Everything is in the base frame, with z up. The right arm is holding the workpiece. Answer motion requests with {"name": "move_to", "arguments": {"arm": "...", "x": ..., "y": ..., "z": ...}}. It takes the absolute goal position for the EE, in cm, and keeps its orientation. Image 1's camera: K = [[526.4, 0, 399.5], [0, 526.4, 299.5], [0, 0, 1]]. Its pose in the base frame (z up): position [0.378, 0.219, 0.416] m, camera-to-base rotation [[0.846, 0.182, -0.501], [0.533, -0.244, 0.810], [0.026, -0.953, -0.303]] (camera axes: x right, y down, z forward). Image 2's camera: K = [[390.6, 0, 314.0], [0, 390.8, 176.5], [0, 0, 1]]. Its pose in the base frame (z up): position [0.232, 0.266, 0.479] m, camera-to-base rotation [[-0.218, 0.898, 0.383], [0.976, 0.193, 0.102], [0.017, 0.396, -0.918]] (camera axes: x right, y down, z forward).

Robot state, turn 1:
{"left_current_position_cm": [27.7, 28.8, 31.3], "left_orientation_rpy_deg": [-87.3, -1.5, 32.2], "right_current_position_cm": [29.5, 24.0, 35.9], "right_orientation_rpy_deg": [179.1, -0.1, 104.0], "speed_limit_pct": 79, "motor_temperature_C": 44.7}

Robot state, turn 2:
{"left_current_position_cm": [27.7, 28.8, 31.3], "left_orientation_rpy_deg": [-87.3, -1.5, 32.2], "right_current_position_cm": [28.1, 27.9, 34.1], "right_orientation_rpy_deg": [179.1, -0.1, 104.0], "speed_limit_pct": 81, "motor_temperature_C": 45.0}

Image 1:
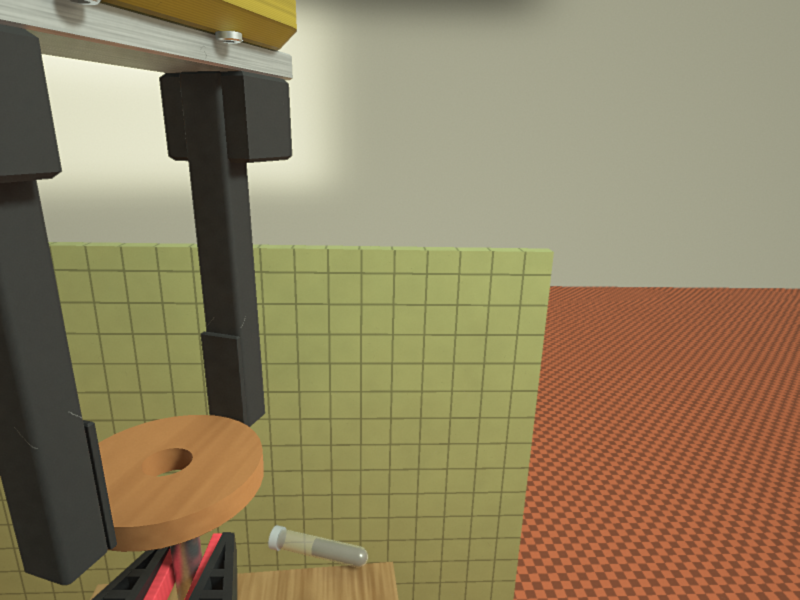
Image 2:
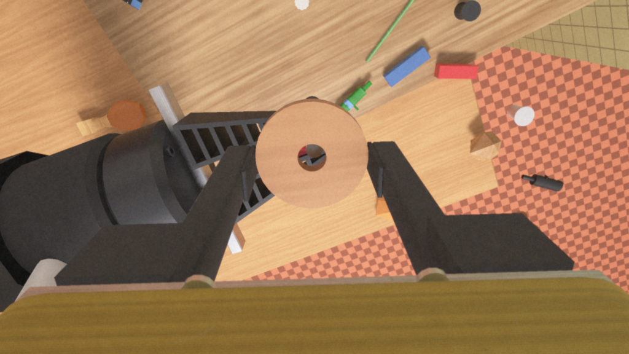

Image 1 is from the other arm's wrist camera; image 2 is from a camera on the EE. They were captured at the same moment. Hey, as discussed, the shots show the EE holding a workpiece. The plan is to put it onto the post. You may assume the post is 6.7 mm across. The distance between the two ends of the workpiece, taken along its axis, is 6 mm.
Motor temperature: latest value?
45.0 C
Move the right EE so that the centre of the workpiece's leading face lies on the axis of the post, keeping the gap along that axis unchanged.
{"name": "move_to", "arguments": {"arm": "right", "x": 28.2, "y": 28.0, "z": 34.1}}
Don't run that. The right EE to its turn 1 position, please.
{"name": "move_to", "arguments": {"arm": "right", "x": 29.5, "y": 24.0, "z": 35.9}}
